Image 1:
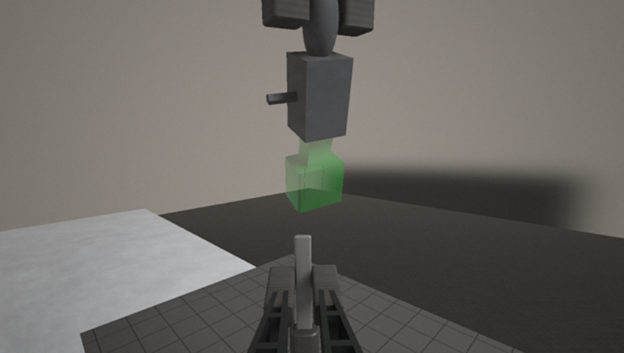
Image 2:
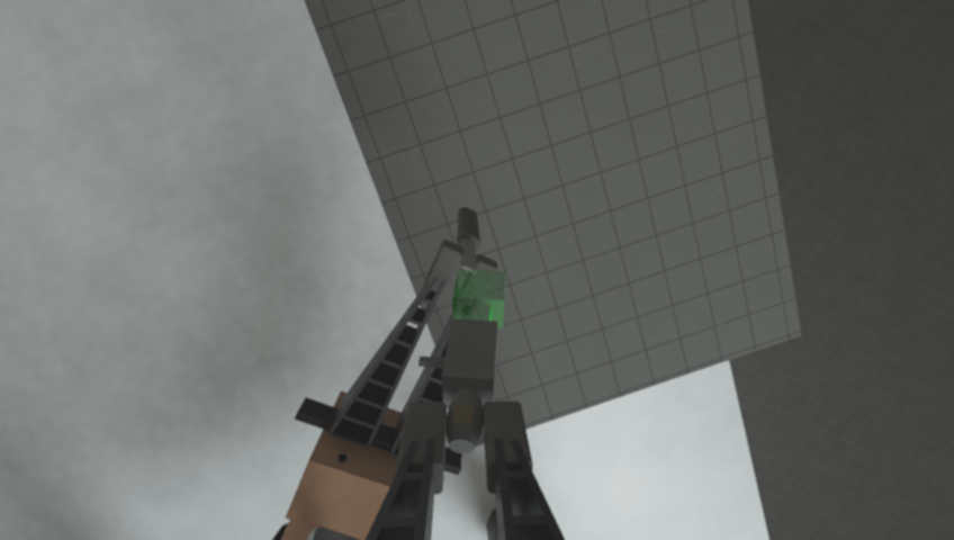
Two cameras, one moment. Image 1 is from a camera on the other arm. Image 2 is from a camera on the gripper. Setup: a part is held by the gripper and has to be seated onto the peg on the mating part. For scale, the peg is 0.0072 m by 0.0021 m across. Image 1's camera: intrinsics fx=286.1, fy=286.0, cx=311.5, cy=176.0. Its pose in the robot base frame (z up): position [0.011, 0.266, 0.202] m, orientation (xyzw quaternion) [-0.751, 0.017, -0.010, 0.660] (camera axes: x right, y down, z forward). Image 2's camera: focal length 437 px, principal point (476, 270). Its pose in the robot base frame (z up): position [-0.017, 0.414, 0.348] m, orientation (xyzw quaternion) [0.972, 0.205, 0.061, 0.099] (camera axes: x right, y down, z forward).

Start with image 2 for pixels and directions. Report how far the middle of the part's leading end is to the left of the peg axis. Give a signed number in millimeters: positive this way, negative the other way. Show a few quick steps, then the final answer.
Leading end at (481, 283), peg at (469, 269)
Gap along the axis ≈ 16.1 mm
Pushed straight on, it lands at (480, 271)
Its miss has a component of 10.4 px right
Scale that way ≈ 2.29 px/mm
Offset = 10.4 / 2.29 = 4.5 mm
Answer: -4.5

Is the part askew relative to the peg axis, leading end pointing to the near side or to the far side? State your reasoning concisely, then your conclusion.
If it were straight, the part would be seen about 21° from end-on
It's seen about 38° from end-on
Its rear end leans 38 - 21 = 17° to the far side, so its leading end points to the near side
Answer: near side

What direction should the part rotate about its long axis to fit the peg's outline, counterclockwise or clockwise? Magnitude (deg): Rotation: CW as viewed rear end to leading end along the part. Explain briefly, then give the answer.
Across its leading end, its midline runs from (458, 282) to (505, 285)
Matched to the peg, that would run from (459, 275) to (502, 292)
So it's rolled about 24° counterclockwise
Answer: clockwise, 24°

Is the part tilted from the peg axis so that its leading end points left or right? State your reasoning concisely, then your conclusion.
Leading end at (481, 283)
50 mm back along its center line: (469, 382)
If it were straight, that would be at (487, 343)
The difference has a component of 21.1 px left
At about 3.31 px/mm, that's 21.1 / 3.31 = 6.4 mm
Its rear end leans asin(6.4 / 50) = 7° that way, so its leading end points right
Answer: right

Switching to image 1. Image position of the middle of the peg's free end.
(302, 235)

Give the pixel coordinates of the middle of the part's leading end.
(313, 197)

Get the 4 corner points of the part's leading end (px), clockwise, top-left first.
(285, 194), (325, 184), (341, 201), (298, 214)

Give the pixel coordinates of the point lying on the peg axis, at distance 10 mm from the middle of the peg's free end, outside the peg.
(302, 213)

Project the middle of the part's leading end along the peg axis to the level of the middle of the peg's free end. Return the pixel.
(313, 234)

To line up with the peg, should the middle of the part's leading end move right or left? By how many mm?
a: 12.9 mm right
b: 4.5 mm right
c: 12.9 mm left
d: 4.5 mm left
d

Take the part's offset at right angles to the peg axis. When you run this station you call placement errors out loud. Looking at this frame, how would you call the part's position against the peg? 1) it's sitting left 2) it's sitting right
2
